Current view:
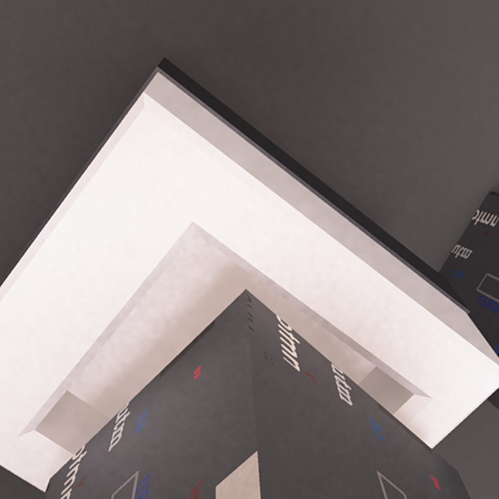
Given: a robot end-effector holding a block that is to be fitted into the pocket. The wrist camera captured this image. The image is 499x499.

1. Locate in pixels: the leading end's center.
(251, 473)
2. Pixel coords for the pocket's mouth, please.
(220, 418)
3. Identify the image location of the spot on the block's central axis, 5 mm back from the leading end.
(252, 493)
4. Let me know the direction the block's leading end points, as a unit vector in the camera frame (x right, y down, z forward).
[0.03, -0.35, 0.93]
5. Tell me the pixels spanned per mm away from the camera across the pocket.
4.7
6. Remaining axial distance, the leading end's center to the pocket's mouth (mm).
10 mm
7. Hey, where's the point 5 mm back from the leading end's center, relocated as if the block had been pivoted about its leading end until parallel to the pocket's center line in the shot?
(252, 493)
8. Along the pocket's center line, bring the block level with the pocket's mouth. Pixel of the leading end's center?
(249, 436)
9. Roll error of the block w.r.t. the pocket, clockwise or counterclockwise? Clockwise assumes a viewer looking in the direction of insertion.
Clockwise
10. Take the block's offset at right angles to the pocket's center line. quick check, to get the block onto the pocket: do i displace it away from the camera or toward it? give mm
toward the camera, 4 mm
